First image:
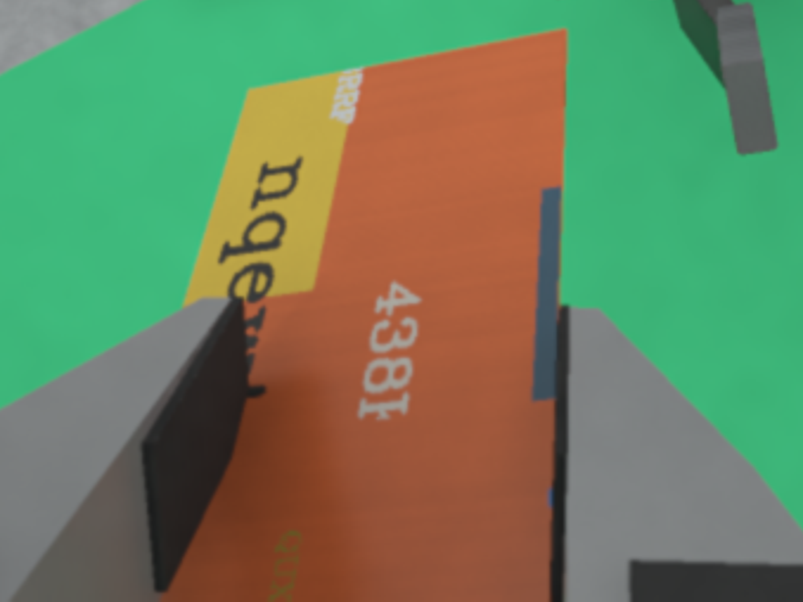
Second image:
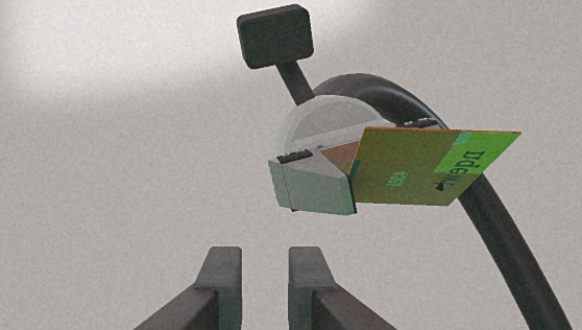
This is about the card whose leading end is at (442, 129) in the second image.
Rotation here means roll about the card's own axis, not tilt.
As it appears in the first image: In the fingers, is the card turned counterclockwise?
Yes
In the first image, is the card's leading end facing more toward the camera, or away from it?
Away
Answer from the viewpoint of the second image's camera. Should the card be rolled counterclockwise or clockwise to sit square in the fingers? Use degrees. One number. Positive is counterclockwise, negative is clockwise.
18
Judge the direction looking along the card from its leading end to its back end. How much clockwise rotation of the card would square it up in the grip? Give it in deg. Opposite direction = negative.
-18
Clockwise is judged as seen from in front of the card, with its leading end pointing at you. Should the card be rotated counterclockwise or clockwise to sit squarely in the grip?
Counterclockwise
